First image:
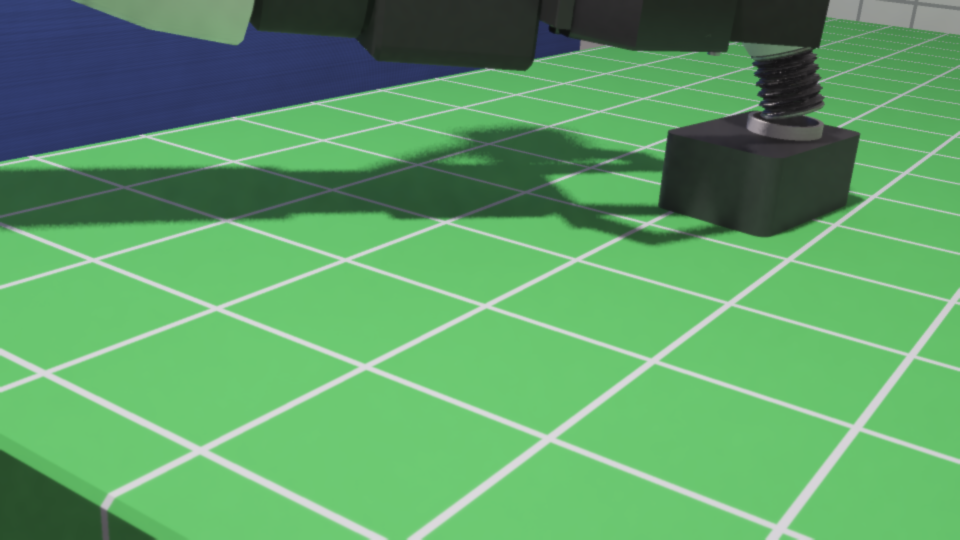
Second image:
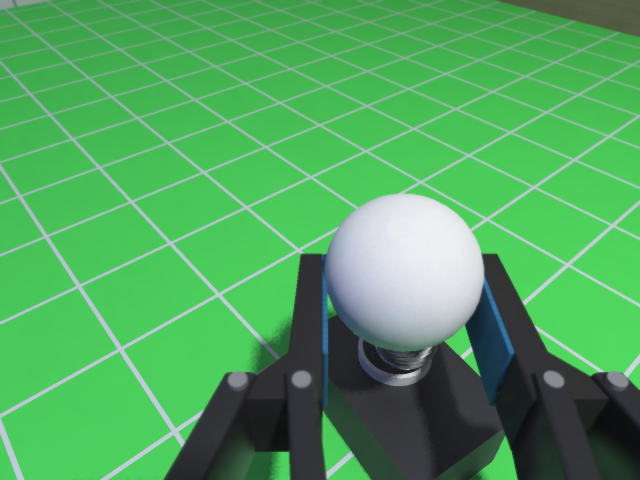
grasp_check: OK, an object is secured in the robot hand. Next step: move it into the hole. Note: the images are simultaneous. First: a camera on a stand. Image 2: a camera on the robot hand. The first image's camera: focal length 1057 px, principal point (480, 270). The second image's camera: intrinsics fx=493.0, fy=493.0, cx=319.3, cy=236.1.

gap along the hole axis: 3.8 mm
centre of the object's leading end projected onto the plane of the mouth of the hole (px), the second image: (404, 345)
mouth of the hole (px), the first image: (785, 119)
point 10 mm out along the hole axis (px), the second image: (398, 330)
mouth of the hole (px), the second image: (395, 346)
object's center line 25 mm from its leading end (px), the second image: (404, 313)
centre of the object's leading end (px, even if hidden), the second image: (405, 339)
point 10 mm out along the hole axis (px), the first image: (790, 94)
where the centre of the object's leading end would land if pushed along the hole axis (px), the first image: (791, 121)
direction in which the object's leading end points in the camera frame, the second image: [0.16, 0.55, 0.82]
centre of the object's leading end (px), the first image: (792, 111)

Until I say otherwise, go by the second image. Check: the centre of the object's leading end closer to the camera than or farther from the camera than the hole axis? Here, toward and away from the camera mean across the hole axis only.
farther

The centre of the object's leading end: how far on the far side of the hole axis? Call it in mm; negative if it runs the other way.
1.3
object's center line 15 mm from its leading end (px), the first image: (787, 75)

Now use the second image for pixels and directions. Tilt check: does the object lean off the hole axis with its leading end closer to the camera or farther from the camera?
farther

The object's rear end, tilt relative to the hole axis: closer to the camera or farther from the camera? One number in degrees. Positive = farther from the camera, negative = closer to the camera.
-18

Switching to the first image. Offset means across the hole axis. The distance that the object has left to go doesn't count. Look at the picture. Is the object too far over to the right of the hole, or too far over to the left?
right
